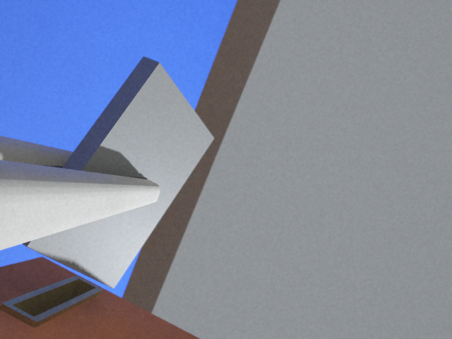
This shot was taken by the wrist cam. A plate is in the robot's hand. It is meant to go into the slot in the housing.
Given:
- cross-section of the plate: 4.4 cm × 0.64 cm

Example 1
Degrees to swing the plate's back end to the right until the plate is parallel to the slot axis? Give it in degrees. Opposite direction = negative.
-10.1

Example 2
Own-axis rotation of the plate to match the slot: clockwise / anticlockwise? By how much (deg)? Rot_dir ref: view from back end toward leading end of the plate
22.0° anticlockwise

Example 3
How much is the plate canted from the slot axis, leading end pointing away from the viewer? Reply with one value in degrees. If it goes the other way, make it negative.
-11.3

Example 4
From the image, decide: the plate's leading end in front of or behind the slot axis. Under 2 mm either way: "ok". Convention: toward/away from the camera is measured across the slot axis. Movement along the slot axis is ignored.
in front

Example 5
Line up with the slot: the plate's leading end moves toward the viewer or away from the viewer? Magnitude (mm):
5.6 mm away
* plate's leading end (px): [68, 265]
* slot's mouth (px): [59, 295]
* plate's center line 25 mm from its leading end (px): [117, 194]
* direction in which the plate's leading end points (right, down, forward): [-0.53, 0.82, -0.21]
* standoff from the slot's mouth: 11.0 mm
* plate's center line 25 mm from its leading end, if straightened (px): [104, 187]
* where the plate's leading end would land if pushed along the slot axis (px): [52, 299]
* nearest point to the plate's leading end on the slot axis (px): [74, 262]
